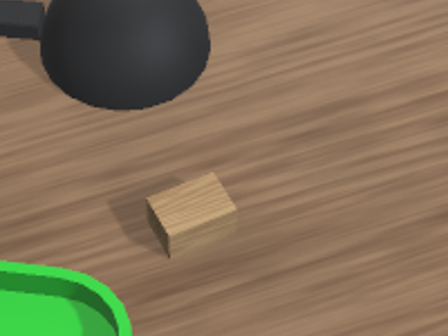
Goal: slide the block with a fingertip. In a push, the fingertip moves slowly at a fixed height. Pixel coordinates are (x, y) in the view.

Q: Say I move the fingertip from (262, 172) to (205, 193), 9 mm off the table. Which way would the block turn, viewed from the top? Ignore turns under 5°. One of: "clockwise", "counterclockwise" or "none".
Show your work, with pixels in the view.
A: In the view, it goes mostly left.
The center of mass is at (191, 215).
The push's line passes above the center of mass.
Pushing left, above the center of mass, turns it counterclockwise.
Answer: counterclockwise
